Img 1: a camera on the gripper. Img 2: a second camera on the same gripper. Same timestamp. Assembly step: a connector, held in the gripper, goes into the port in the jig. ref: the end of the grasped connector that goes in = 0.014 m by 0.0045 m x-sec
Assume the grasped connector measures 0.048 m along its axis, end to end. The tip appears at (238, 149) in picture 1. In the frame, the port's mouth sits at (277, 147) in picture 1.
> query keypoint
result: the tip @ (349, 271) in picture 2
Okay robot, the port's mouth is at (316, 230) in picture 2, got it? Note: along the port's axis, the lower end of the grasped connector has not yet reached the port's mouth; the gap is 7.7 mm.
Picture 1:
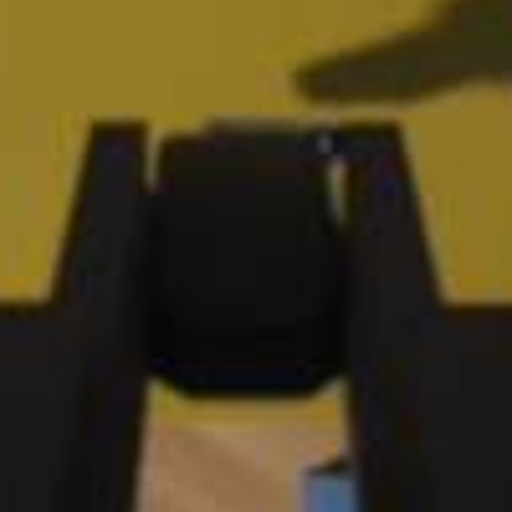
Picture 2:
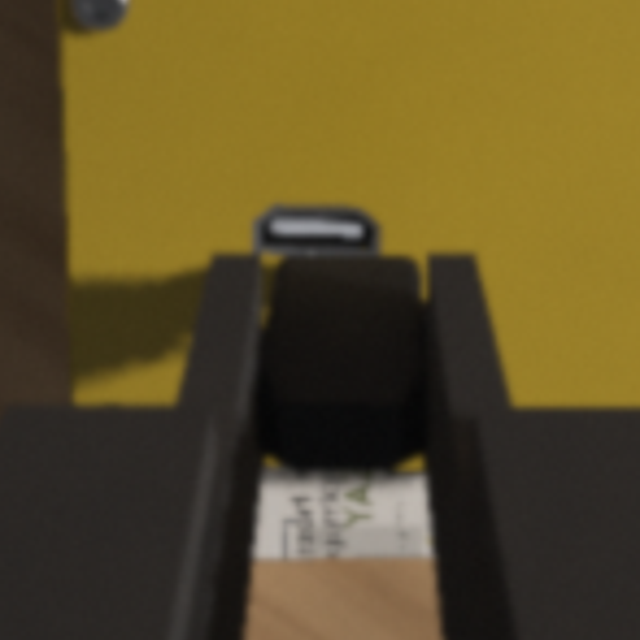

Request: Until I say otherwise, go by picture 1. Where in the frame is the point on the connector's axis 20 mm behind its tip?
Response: (242, 224)

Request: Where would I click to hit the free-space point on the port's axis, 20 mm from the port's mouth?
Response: (286, 217)

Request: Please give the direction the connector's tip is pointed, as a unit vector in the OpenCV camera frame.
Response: [-0.02, -0.35, 0.94]

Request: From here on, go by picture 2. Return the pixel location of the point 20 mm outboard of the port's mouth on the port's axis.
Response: (309, 285)

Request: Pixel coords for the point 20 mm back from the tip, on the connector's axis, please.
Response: (346, 329)

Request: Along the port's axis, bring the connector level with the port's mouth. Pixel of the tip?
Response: (351, 250)

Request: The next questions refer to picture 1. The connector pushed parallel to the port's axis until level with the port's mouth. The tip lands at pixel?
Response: (237, 124)

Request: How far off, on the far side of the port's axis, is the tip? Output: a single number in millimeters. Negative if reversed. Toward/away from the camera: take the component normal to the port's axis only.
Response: -3

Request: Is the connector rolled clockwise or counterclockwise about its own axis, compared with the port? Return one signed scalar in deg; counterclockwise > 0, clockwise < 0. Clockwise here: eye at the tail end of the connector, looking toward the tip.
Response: 1

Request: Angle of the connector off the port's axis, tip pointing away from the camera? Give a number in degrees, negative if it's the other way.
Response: -1

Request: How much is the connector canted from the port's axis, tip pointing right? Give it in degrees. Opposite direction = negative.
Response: 0

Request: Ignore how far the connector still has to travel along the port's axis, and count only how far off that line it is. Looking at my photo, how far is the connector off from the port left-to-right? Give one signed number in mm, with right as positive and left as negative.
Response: -4 mm

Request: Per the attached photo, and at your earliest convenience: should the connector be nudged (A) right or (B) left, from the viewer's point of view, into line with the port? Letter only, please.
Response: A

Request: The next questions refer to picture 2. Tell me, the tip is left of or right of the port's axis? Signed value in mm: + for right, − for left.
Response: 5

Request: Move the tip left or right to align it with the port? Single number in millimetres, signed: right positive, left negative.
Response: -5

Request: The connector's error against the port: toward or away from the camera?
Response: Away
